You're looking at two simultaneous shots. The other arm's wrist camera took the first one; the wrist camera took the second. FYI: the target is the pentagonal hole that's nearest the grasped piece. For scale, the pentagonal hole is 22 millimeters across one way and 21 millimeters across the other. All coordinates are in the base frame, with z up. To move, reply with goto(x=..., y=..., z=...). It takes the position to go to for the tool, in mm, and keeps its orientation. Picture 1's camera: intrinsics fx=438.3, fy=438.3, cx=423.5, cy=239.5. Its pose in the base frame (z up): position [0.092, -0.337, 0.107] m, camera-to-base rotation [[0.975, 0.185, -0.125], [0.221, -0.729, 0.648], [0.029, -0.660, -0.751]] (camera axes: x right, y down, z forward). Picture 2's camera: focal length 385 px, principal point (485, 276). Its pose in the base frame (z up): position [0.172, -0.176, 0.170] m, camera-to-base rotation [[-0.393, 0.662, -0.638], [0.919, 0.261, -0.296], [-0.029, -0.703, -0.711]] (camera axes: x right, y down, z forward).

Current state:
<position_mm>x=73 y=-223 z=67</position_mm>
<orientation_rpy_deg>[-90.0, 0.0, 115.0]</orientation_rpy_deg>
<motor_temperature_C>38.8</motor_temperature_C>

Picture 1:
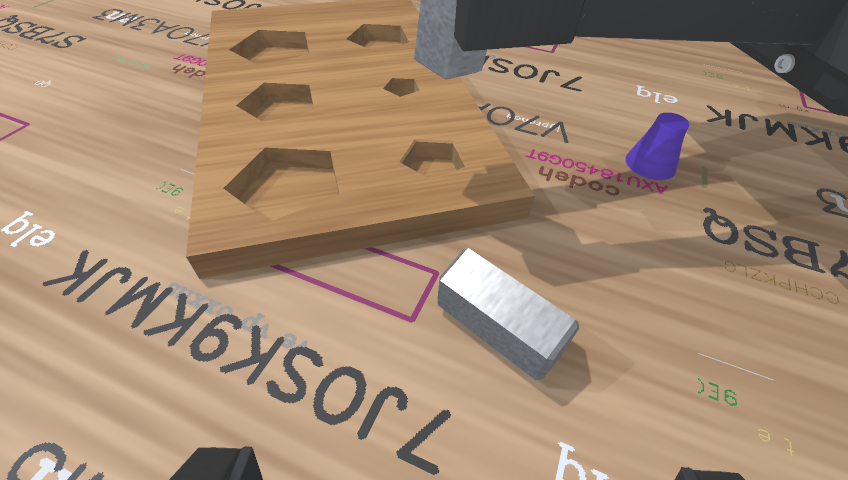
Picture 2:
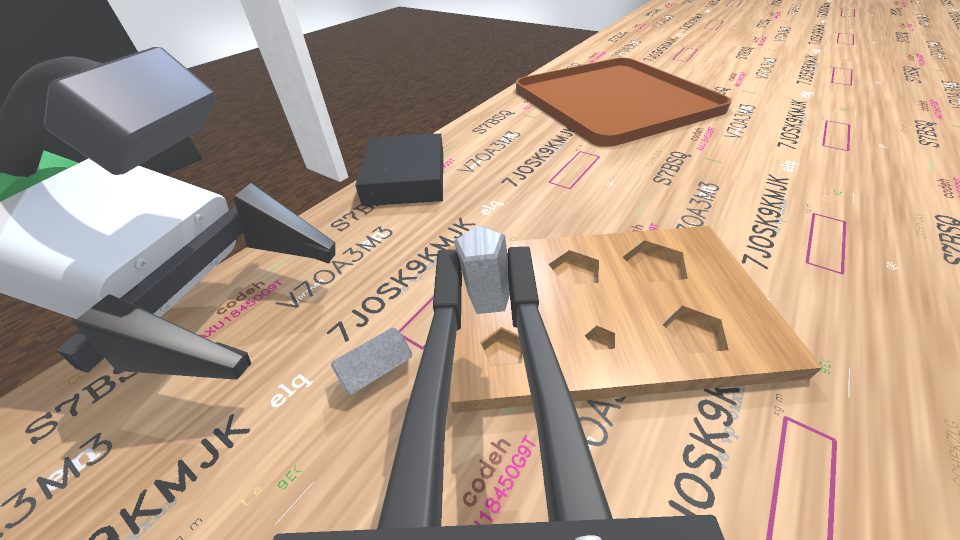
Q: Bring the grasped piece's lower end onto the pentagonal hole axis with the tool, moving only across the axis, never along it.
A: goto(x=70, y=-218, z=67)

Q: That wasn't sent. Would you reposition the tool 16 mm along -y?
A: goto(x=73, y=-239, z=67)
